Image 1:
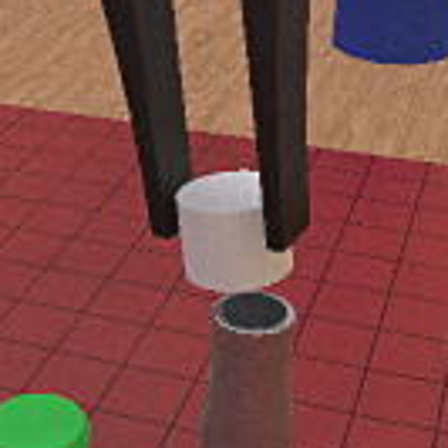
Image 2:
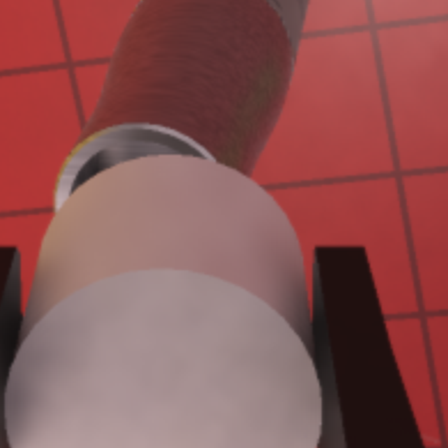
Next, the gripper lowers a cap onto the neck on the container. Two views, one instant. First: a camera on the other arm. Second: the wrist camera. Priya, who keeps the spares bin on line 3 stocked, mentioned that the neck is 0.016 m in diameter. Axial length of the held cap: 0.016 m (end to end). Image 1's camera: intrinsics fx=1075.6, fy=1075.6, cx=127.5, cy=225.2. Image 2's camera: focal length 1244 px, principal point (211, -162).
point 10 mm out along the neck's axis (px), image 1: (256, 265)
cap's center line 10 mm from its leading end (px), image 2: (166, 355)
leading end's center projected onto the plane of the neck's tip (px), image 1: (237, 303)
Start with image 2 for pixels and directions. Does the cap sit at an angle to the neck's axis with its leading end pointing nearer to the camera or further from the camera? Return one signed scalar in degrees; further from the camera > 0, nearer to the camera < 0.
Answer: +2.9
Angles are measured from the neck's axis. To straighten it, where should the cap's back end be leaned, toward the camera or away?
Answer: It should be leaned away from the camera.
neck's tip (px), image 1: (253, 310)
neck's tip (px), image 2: (143, 213)
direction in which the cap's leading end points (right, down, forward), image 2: [0.00, -0.21, 0.98]
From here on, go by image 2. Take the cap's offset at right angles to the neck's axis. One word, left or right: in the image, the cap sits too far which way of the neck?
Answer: right
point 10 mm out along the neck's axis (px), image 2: (117, 278)
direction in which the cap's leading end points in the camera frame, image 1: [0.14, 0.91, 0.39]
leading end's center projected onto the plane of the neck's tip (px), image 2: (188, 223)
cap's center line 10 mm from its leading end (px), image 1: (234, 220)
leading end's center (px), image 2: (171, 276)
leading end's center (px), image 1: (239, 267)
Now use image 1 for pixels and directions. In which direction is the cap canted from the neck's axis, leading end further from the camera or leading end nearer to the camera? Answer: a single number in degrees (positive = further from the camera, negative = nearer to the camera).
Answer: -3.5
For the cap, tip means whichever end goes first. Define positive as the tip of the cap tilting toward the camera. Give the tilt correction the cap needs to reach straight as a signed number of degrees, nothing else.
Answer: -3.5
